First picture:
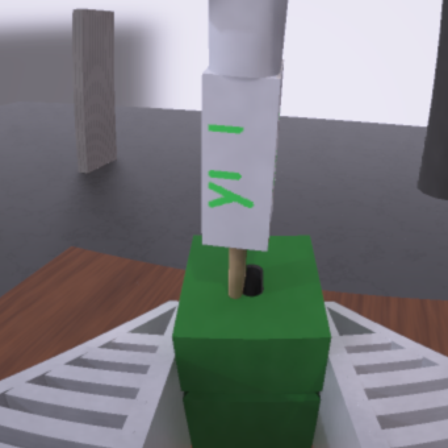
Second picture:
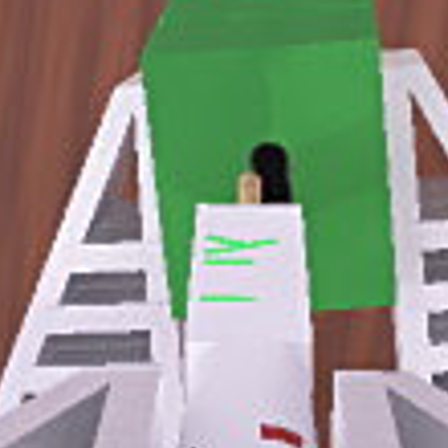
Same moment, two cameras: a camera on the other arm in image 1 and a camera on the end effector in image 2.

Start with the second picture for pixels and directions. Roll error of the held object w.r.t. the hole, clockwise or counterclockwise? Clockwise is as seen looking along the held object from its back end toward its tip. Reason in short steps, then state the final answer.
Across its tip, its midline runs from [238, 204] to [260, 205]
Matched to the hole, that would run from [238, 206] to [260, 204]
So it's rolled about 6° clockwise
So: Clockwise
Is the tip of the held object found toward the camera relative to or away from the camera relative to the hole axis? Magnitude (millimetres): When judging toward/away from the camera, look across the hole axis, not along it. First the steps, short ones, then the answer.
The second picture: tip at [249, 205], hole at [271, 185]
The first picture: tip at [237, 284], hole at [251, 279]
Let g be the gap along the axis, d the offset away from the second picture's camera, and s the offset to the right in the second picture
s ≈ -1.3 mm
In the second picture it looks 1.5 mm out along the axis: 0.35 g + 0.94 d + 0.02 s = 1.5
In the first picture it looks -0.6 mm out along the axis: 0.79 g - 0.6 d - 0.13 s = -0.6
Solving: g = 0.2 mm, d = 1.5 mm
So: Away, 1.5 mm
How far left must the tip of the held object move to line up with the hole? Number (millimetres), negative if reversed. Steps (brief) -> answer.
Tip at [249, 205], hole at [271, 185]
Gap along the axis ≈ 0.2 mm
Pushed straight in, it lands at [249, 203]
Its miss has a component of 19.7 px left
Scale that way ≈ 15.11 px/mm
Offset = 19.7 / 15.11 = 1.3 mm
So: -1.3
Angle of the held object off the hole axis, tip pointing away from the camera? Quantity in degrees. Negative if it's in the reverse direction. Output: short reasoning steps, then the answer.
Tip at [249, 205]
20 mm back along its center line: [248, 359]
If it were straight, that would be at [229, 341]
The difference has a component of 16.0 px away from the camera
At about 16.54 px/mm, that's 16.0 / 16.54 = 1.0 mm
Its back end leans asin(1.0 / 20) = 3° that way, so its tip points toward the camera
So: -3
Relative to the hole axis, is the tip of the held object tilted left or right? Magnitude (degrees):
Left, 3 degrees
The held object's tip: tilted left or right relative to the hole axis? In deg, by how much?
Left, 3 degrees
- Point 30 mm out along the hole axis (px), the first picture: [253, 0]
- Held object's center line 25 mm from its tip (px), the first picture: [246, 58]
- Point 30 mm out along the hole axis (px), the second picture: [247, 412]
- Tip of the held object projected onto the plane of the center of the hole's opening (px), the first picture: [237, 286]
